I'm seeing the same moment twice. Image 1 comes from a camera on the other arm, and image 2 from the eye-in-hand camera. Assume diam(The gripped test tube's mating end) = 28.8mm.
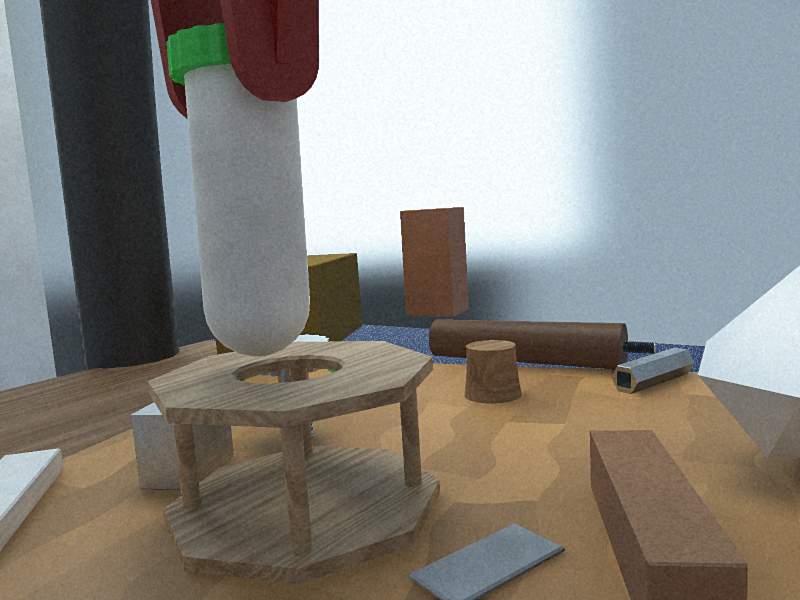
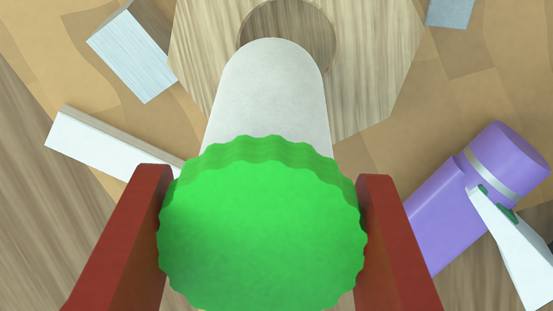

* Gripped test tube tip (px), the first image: (261, 354)
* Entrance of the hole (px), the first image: (289, 368)
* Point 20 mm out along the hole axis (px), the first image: (283, 297)
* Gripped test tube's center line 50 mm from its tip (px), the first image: (247, 172)
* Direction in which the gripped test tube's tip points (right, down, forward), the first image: [0.05, 0.99, 0.11]
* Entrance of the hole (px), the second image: (287, 47)
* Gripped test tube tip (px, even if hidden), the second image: (272, 71)
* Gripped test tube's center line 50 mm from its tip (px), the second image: (267, 153)
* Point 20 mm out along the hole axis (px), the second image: (288, 74)
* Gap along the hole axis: 4.5 mm
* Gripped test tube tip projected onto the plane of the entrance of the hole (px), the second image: (273, 65)
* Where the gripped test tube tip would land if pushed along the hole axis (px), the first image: (262, 370)

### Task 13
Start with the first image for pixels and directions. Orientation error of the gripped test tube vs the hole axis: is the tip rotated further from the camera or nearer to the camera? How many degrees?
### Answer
Nearer, 1°

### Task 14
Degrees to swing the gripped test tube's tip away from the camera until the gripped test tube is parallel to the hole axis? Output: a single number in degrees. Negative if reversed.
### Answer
1

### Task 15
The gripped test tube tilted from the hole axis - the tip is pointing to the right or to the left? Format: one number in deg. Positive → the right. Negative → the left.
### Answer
-1
